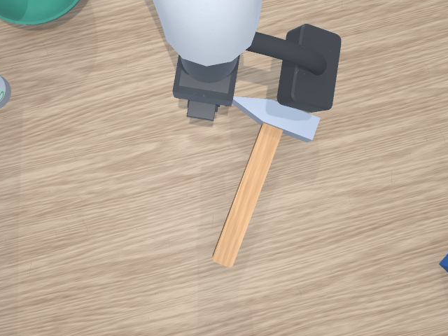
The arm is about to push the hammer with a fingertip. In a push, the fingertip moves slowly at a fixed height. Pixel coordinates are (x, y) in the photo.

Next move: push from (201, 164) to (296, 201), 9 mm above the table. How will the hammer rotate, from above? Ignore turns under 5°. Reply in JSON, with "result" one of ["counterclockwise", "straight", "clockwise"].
{"result": "counterclockwise"}
